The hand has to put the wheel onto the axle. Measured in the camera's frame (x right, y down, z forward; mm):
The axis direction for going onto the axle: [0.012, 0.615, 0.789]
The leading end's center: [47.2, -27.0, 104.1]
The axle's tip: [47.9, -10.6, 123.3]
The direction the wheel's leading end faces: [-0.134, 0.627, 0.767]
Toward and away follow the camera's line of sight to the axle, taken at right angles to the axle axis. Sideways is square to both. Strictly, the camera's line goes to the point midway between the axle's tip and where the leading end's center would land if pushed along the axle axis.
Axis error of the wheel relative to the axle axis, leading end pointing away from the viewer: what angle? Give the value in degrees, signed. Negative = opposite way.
-5.2
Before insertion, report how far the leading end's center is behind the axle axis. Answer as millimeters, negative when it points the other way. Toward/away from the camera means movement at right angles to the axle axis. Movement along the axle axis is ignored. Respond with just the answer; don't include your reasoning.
1
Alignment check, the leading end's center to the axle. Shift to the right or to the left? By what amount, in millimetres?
1 mm right
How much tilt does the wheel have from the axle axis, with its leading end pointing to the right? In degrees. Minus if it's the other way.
-6.7
